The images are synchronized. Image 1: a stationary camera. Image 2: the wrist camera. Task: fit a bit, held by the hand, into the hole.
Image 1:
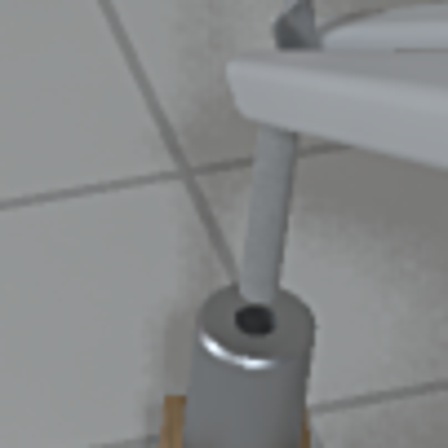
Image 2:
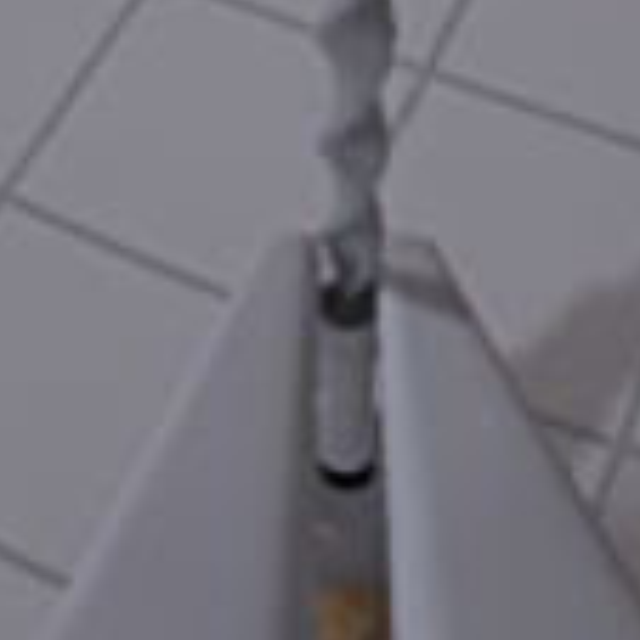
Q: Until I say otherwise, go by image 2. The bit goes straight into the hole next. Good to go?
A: Yes. It's lined up and straight, so push it straight in.
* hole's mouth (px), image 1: [256, 320]
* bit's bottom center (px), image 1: [258, 292]
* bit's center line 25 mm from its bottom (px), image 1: [290, 47]
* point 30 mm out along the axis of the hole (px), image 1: [294, 27]
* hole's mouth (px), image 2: [347, 467]
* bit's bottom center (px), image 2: [345, 450]
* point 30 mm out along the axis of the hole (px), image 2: [352, 252]
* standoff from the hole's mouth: 3 mm
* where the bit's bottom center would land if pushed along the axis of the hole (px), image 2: [345, 467]
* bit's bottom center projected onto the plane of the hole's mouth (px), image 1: [254, 321]

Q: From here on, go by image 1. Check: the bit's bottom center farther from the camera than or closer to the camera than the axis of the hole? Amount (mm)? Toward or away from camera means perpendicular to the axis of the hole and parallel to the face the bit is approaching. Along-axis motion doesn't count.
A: 0 mm

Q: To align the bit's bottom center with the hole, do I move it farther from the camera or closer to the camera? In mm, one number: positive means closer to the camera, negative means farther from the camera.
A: 0

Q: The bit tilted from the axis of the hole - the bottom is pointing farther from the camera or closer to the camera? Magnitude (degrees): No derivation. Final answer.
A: 0 degrees

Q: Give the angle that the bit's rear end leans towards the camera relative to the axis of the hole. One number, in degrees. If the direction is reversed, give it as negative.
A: 0
